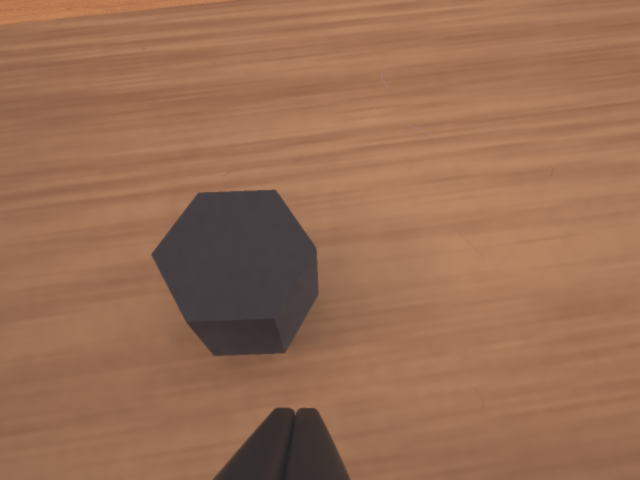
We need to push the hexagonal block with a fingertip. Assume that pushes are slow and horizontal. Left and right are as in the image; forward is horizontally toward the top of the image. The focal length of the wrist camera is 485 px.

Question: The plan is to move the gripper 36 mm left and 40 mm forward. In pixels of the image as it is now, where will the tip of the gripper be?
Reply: (195, 297)

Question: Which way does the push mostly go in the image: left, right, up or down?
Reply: up

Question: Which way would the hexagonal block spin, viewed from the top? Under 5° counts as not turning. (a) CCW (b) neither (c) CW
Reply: c

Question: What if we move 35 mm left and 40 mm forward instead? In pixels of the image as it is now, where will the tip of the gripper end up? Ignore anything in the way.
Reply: (196, 299)

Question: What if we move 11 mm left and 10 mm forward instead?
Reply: (263, 385)

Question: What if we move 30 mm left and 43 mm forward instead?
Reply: (212, 290)
